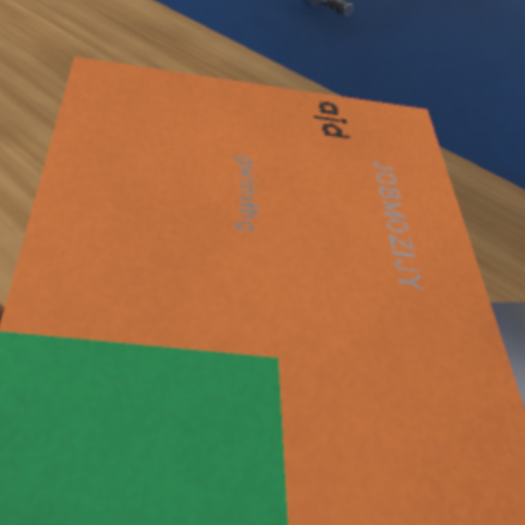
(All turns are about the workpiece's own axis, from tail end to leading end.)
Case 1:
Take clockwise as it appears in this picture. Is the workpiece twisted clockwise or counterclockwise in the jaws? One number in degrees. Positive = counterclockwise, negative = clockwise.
-11

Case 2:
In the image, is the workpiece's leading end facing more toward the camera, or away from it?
Away
